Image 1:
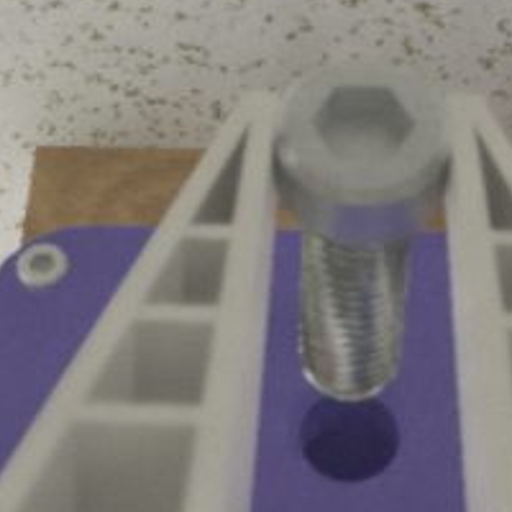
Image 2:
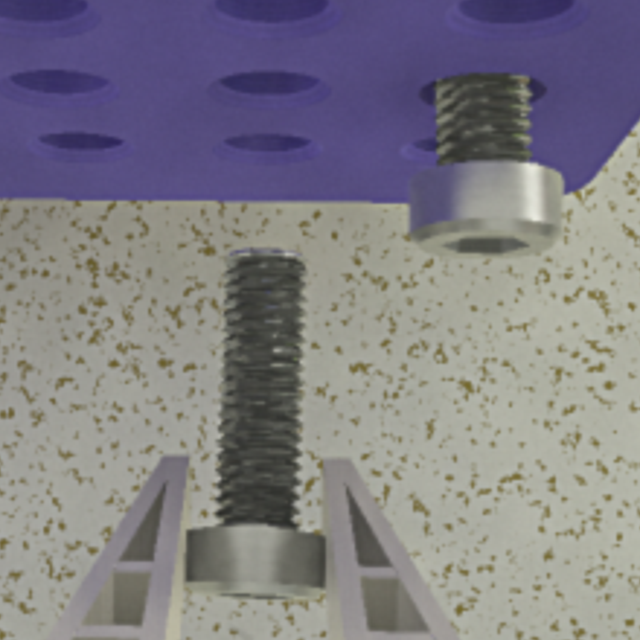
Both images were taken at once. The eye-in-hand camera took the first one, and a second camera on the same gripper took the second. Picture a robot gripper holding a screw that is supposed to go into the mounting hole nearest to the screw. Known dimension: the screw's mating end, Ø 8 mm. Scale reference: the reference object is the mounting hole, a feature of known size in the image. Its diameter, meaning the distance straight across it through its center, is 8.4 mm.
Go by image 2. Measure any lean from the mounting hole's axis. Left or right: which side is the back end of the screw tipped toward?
Left
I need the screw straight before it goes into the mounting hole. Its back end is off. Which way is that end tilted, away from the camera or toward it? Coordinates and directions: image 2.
Toward the camera.
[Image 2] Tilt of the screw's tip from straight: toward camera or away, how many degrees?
Away, 3°
